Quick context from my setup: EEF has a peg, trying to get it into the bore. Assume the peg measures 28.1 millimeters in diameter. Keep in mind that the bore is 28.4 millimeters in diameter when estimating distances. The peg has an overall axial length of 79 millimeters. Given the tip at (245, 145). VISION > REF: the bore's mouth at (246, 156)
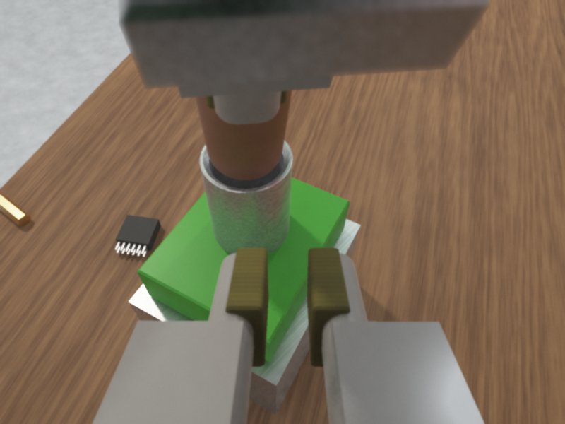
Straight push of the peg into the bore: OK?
Not yet. Tilt the peg's rear end 19° farther from the camera, pivoting on its tip. Shift the peg 0.12 cm closer to the camera. Then push it straight in.
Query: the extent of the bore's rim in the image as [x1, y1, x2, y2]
[208, 131, 283, 185]
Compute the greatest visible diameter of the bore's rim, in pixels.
76 px
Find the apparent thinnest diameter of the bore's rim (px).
54 px
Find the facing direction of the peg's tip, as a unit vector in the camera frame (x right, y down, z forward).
[-0.07, 0.31, 0.95]
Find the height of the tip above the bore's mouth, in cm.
0.48 cm
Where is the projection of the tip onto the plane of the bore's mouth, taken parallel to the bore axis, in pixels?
(245, 154)
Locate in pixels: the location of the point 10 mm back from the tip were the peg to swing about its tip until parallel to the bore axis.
(243, 124)
